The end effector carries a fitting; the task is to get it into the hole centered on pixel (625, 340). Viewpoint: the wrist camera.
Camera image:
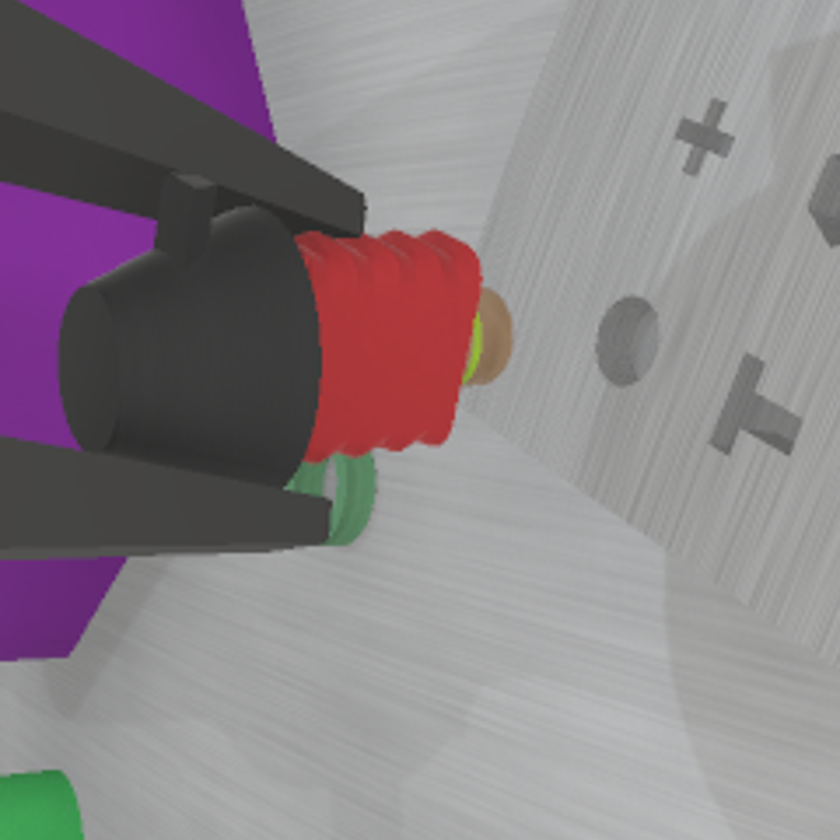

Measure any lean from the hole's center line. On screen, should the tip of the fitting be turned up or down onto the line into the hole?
down

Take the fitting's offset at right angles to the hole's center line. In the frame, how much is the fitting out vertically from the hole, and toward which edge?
2 mm, toward the bottom edge

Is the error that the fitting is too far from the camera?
No

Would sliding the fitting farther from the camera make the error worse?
No

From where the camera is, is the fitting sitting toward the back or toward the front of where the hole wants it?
front
